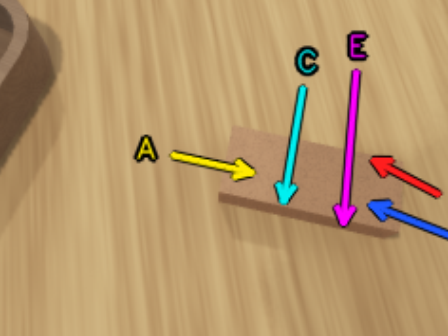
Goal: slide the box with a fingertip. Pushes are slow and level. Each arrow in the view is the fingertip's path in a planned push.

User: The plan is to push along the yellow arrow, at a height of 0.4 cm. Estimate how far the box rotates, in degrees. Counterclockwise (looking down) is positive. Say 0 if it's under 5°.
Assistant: 0
